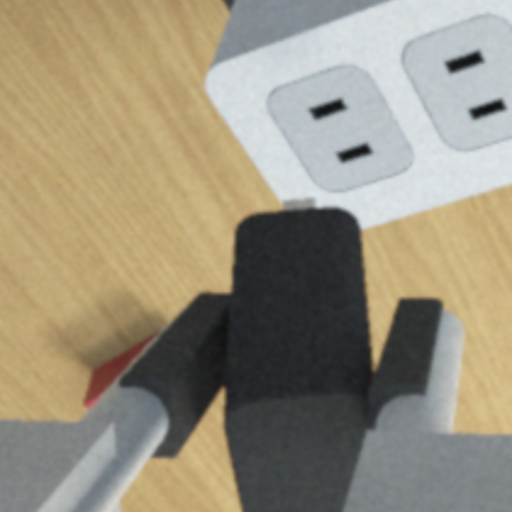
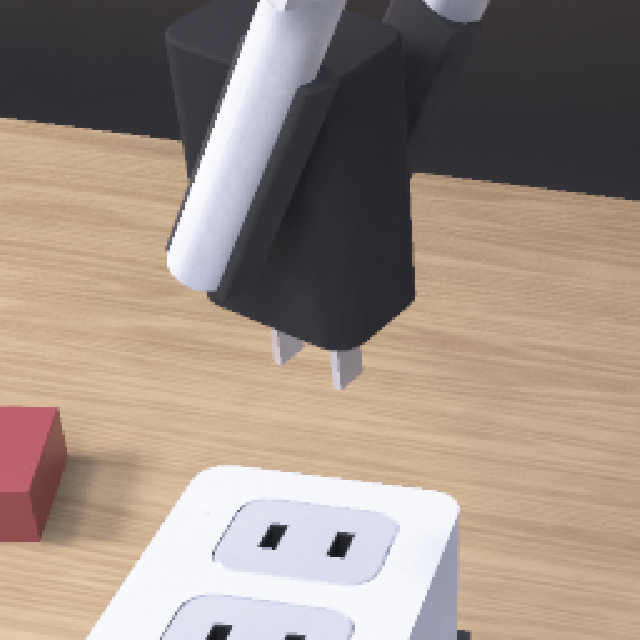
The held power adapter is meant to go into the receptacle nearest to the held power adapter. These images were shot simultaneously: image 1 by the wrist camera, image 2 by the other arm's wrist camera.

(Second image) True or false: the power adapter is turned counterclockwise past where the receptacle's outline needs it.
False
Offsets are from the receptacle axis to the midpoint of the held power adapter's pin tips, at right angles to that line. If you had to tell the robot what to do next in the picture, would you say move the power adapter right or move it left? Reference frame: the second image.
I'd say move it left.
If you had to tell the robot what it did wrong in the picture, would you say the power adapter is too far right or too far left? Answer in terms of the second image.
I'd say it's too far right.
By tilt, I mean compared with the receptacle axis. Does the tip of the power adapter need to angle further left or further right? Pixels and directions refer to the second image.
Further left
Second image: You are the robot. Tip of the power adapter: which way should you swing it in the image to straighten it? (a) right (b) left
b
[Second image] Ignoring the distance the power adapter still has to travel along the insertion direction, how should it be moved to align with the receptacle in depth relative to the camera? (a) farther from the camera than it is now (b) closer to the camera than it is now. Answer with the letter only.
b
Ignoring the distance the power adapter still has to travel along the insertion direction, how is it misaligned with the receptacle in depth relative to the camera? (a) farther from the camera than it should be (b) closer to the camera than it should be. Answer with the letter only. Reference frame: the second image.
a
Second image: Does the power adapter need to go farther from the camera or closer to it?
Closer to the camera, by 1.7 mm.
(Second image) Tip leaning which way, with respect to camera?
Away from the camera.
